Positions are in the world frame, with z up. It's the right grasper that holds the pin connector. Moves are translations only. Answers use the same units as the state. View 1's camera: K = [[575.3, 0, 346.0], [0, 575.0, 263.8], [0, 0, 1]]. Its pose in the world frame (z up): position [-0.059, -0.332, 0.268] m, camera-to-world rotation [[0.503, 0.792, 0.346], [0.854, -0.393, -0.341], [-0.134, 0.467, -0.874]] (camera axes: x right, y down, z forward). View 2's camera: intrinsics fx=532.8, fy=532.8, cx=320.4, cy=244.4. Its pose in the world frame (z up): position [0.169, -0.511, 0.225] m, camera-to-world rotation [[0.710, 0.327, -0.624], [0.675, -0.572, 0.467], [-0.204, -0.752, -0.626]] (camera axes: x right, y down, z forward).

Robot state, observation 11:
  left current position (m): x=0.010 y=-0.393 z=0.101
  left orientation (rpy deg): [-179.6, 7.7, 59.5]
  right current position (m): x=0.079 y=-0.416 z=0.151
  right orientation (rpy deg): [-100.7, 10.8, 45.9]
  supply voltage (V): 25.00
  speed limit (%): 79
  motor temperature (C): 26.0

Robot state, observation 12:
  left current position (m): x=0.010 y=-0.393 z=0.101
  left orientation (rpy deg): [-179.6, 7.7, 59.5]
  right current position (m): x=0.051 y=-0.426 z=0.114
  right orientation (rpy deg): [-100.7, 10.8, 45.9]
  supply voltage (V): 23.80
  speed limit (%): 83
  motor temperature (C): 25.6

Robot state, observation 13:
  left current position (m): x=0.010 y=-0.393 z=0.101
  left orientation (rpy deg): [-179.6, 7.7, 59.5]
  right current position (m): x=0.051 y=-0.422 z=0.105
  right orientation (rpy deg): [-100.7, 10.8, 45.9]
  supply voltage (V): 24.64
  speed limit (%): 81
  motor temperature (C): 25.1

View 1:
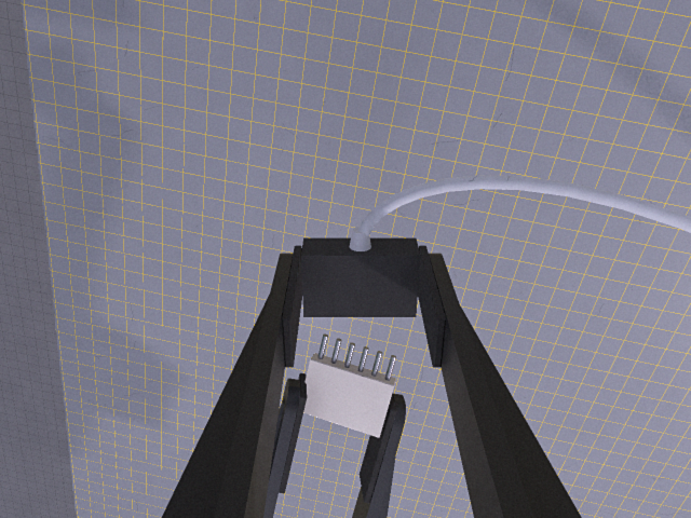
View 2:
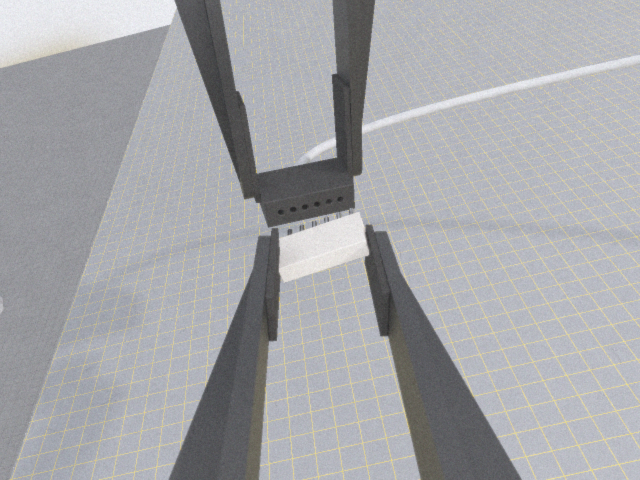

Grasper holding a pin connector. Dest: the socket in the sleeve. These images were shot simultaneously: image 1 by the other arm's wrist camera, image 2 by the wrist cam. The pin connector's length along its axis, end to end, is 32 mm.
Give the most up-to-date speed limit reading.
81%

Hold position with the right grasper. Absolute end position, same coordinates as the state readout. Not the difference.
x=0.051 y=-0.422 z=0.105

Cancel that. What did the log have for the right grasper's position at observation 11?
x=0.079 y=-0.416 z=0.151

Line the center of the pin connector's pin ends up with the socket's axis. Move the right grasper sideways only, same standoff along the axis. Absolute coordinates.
x=0.051 y=-0.422 z=0.103
